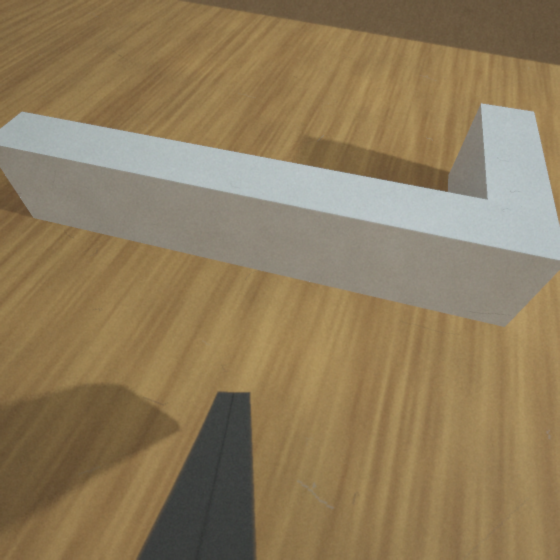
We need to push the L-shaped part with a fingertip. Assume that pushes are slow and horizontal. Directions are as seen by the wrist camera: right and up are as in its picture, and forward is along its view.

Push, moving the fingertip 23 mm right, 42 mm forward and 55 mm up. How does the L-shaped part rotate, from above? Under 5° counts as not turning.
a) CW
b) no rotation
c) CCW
b

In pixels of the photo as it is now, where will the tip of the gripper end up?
(315, 206)

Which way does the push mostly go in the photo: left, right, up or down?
up
